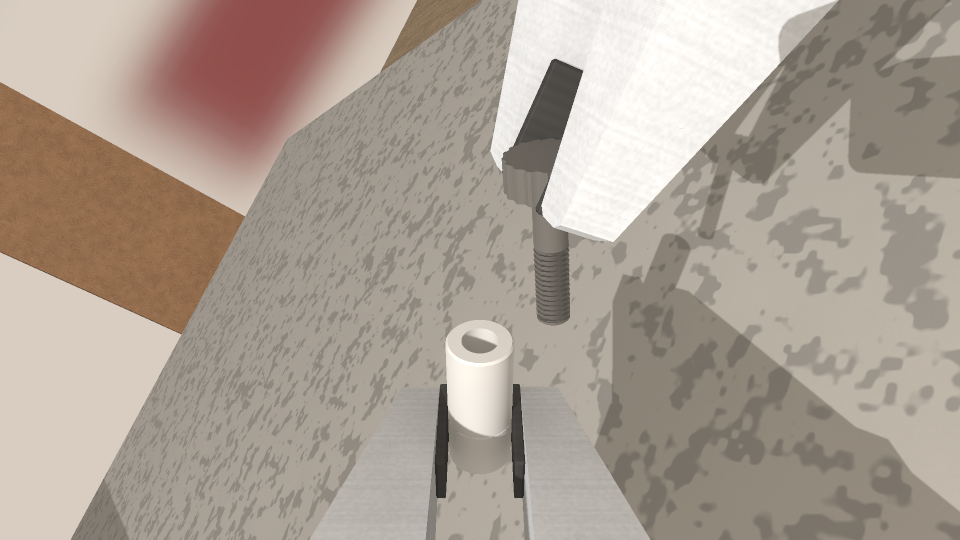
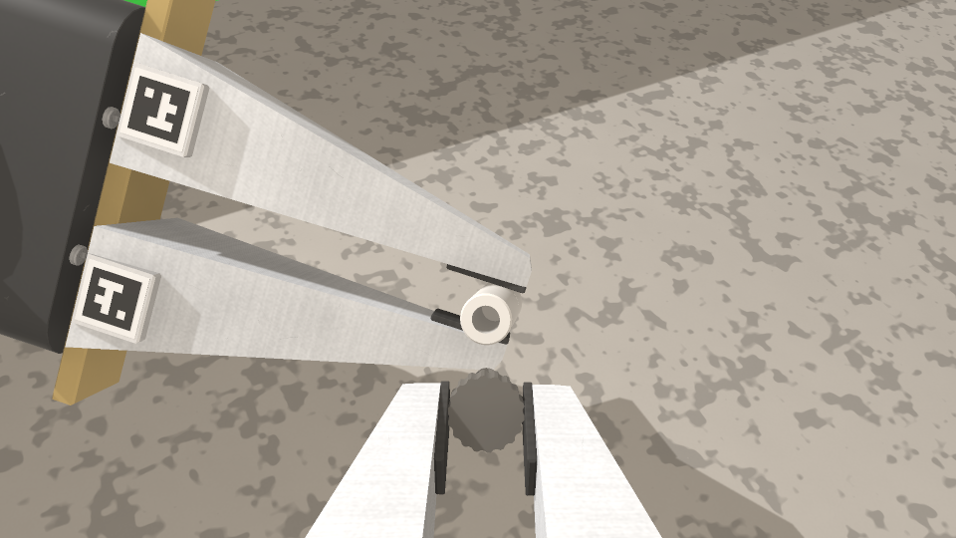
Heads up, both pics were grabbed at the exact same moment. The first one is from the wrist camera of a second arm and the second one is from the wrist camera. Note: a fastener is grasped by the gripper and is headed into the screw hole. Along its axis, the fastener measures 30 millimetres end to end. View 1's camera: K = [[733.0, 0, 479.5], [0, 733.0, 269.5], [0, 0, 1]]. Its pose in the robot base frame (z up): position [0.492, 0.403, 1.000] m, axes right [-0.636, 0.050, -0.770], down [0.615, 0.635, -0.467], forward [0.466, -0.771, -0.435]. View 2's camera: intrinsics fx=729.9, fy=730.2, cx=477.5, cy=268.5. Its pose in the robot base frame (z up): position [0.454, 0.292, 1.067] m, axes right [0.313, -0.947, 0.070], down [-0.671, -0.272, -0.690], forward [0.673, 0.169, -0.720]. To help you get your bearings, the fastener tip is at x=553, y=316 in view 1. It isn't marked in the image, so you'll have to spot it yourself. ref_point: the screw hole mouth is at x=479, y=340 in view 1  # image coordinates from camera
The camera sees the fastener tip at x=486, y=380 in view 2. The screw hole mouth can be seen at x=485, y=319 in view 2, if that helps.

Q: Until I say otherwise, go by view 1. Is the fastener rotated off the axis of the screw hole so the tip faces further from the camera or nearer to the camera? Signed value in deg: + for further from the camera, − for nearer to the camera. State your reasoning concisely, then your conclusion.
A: Tip at x=553, y=316
20 mm back along its center line: x=550, y=212
If it were straight, that would be at x=560, y=219
The difference has a component of 6.9 px further from the camera
At about 3.32 px/mm, that's 6.9 / 3.32 = 2.1 mm
Its tail end leans asin(2.1 / 20) = 6° that way, so its tip points nearer to the camera
=> -6
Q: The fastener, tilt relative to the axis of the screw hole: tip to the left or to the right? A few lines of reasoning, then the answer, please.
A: Tip at x=553, y=316
20 mm back along its center line: x=550, y=212
If it were straight, that would be at x=560, y=219
The difference has a component of 10.5 px to the left
At about 6.3 px/mm, that's 10.5 / 6.3 = 1.7 mm
Its tail end leans asin(1.7 / 20) = 5° that way, so its tip points to the right
=> right
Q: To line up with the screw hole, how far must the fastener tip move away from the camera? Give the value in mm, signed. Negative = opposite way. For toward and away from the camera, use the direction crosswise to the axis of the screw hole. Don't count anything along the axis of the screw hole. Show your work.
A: View 1: tip at x=553, y=316, screw hole at x=479, y=340
View 2: tip at x=486, y=380, screw hole at x=485, y=319
Let g be the gap along the axis, d the offset away from view 1's camera, and s the offset to the right in view 1
s ≈ 12.5 mm
In view 1 it looks 4.2 mm out along the axis: 0.75 g + 0.66 d - 0.04 s = 4.2
In view 2 it looks 8.6 mm across the axis (right is positive): 0.96 d + 0.28 s = 8.6
Solving: g = 1.6 mm, d = 5.3 mm
=> -5.3
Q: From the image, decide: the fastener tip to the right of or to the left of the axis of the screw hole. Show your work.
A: Tip at x=553, y=316, screw hole at x=479, y=340
Gap along the axis ≈ 1.7 mm
Pushed straight in, it lands at x=552, y=323
Its miss has a component of 72.1 px to the right
Scale that way ≈ 5.78 px/mm
Offset = 72.1 / 5.78 = 12.5 mm
=> right
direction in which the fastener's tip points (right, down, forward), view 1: [0.08, 0.86, 0.50]
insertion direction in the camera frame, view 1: [0.00, 0.81, 0.59]
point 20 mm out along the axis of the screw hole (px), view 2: x=472, y=336
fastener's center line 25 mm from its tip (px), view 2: x=486, y=407
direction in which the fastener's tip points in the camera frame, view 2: [0.01, -0.06, 1.00]
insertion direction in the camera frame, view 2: [0.14, -0.10, 0.99]
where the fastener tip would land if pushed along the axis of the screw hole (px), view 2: x=487, y=378
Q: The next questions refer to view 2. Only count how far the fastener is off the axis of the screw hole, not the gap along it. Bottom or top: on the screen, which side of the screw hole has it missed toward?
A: bottom
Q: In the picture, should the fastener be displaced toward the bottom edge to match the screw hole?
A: No
